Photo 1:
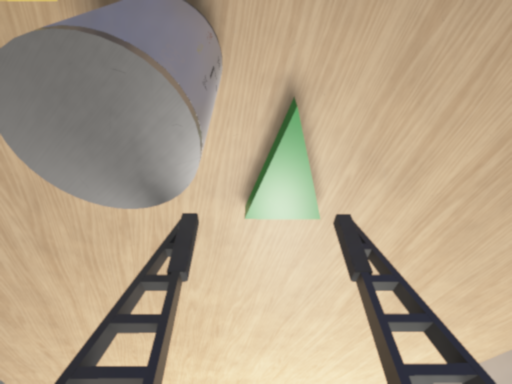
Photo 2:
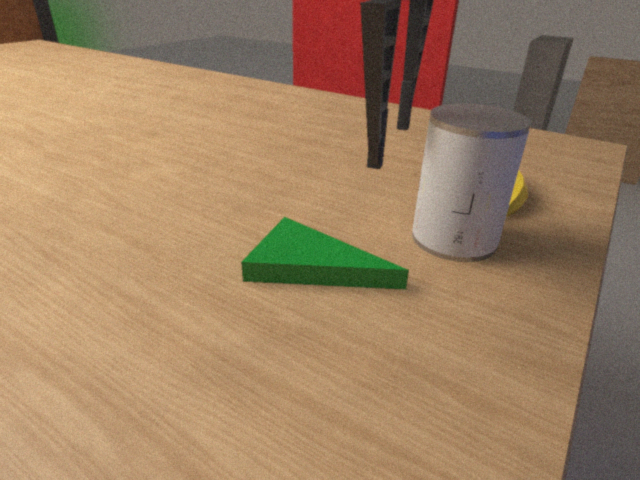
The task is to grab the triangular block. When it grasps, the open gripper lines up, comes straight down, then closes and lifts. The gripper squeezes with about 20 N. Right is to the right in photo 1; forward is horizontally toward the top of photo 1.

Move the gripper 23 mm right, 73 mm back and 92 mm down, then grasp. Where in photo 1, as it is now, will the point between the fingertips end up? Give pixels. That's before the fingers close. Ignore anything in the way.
(284, 200)

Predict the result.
It's held firmly, and lifts cleanly.
